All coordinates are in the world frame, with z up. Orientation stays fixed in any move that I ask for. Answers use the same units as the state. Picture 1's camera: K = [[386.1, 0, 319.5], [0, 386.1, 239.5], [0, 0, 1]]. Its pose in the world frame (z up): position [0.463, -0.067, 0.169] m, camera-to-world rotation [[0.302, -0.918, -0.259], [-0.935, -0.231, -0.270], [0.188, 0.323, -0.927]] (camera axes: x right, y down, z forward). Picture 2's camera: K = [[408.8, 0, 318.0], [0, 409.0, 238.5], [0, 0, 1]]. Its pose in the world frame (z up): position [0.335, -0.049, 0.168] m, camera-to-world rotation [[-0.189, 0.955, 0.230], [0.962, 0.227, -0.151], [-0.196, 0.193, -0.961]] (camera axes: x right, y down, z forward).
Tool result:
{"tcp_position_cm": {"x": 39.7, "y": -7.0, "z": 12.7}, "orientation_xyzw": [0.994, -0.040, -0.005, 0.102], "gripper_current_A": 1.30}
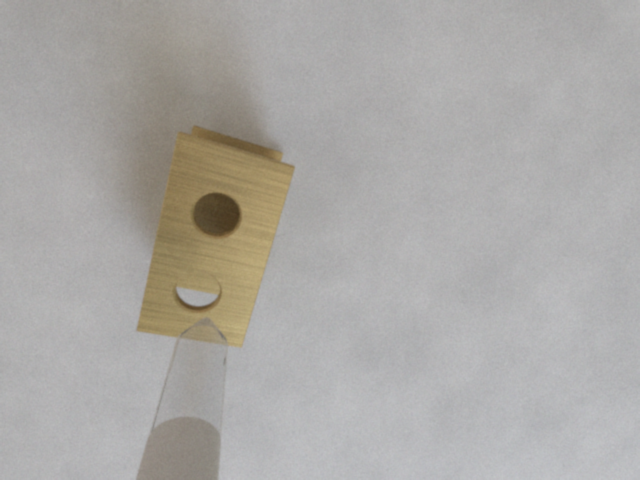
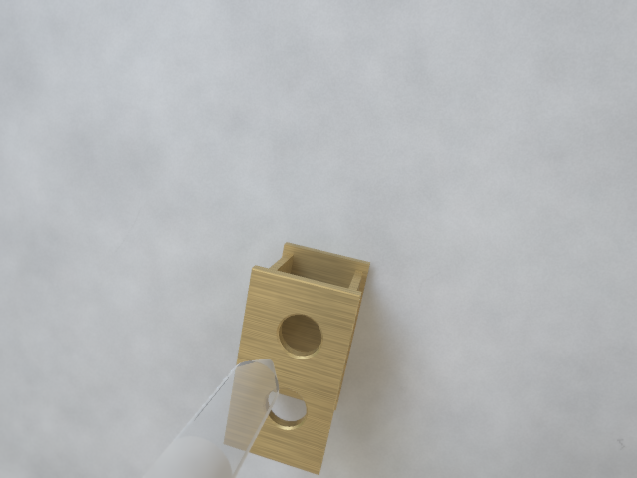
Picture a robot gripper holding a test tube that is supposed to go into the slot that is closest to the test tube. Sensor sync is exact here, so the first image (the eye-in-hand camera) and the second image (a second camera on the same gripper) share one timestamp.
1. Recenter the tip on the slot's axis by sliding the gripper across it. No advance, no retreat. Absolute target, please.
{"x": 39.6, "y": -6.6, "z": 12.7}
